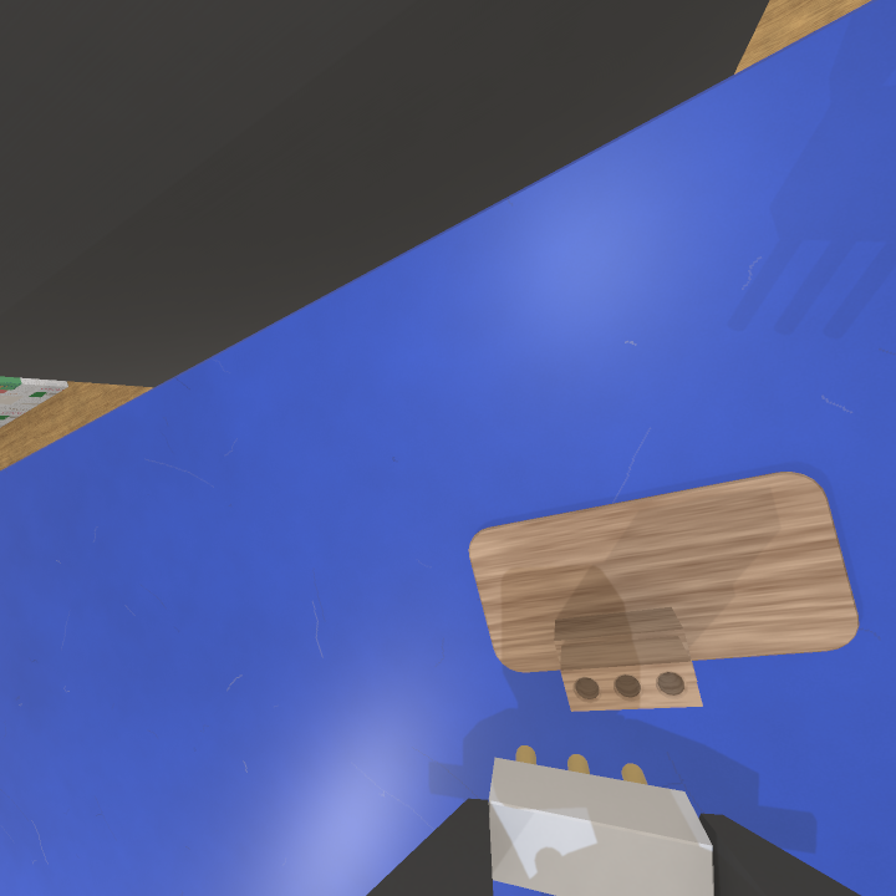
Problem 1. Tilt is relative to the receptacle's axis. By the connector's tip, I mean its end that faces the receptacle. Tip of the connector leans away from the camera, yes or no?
Yes

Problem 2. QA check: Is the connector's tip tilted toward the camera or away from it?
The tip is tilted 10.4° away from the camera.

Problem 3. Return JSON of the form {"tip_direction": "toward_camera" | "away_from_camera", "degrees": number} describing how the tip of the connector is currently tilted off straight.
{"tip_direction": "away_from_camera", "degrees": 10.4}

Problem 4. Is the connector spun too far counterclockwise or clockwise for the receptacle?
Clockwise

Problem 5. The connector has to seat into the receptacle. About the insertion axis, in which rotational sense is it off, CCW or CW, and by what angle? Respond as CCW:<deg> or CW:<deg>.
CW:14.7

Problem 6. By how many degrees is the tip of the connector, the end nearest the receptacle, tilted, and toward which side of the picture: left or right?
6.2° to the left

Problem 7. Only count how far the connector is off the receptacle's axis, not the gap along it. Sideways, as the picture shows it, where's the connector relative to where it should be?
Too far left

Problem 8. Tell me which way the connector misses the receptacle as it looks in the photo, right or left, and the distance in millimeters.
Left, 15 millimeters

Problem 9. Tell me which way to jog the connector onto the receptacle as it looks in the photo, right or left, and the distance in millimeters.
Right, 15 millimeters
